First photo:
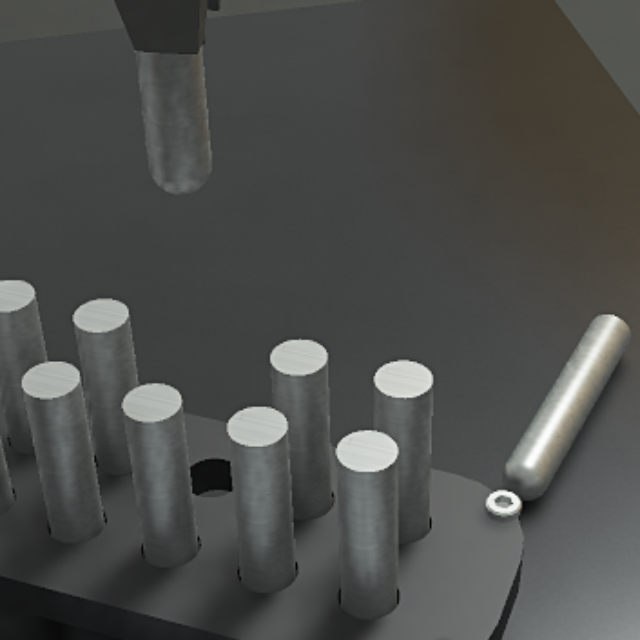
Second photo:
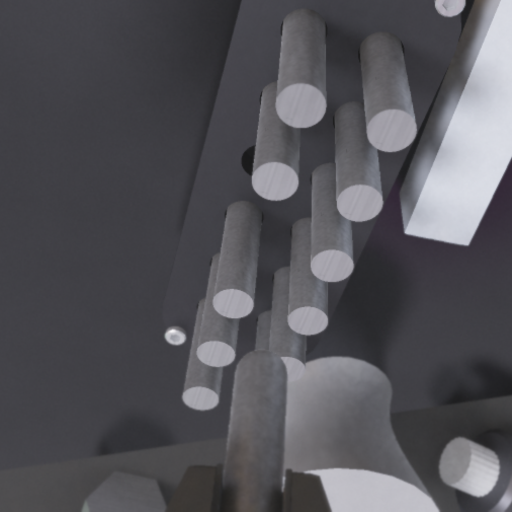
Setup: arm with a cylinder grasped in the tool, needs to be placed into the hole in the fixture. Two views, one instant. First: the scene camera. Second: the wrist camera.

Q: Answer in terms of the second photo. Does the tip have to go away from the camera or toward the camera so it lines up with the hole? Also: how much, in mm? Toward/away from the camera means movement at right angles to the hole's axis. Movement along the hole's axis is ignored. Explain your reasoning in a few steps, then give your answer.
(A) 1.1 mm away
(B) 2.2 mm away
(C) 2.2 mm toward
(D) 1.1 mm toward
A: The second photo: tip at (263, 356), hole at (261, 162)
The first photo: tip at (182, 189), hole at (212, 477)
Let g be the gap along the axis, d the offset away from the second photo's camera, and s the offset to the right in the second photo
s ≈ 3.7 mm
In the second photo it looks 31.9 mm out along the axis: 0.56 g + 0.83 d - 0.02 s = 31.9
In the first photo it looks 0.0 mm across the axis (right is positive): -0.96 d - 0.28 s = 0.0
Solving: g = 58.7 mm, d = -1.1 mm
So: A
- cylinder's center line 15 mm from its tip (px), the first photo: (173, 93)
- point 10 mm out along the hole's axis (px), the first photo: (207, 432)
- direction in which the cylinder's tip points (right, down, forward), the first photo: [0.02, 0.77, 0.64]
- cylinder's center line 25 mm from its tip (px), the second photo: (252, 490)
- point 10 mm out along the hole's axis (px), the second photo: (259, 187)
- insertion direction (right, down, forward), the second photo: [0.03, -0.64, 0.77]
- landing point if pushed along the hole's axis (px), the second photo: (278, 159)
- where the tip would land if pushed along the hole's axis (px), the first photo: (213, 493)
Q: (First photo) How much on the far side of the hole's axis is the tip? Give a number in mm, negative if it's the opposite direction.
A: -3.8
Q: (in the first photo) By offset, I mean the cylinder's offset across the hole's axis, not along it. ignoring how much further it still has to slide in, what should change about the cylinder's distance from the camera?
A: make it farther
